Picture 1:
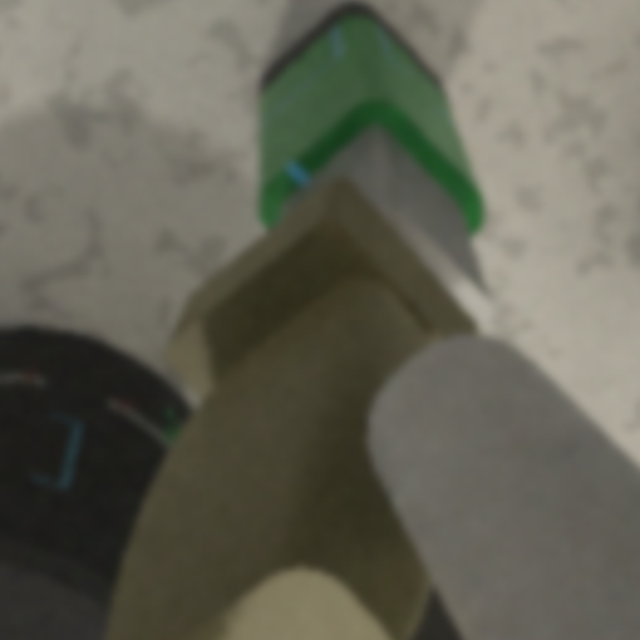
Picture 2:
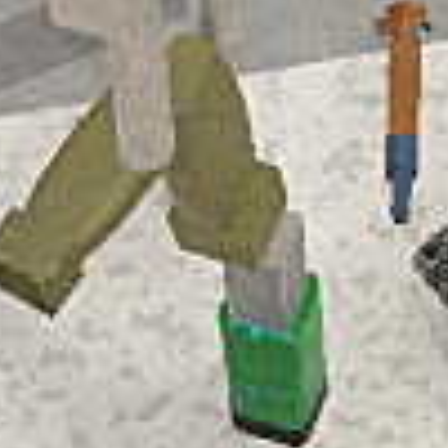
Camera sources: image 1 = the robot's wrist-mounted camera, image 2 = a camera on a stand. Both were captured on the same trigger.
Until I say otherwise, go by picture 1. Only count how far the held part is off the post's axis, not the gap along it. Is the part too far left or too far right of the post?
left

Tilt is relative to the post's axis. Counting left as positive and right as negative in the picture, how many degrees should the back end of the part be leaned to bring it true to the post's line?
-5.9°

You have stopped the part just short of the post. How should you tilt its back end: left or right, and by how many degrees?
Right, 5.9°

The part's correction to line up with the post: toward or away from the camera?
Away
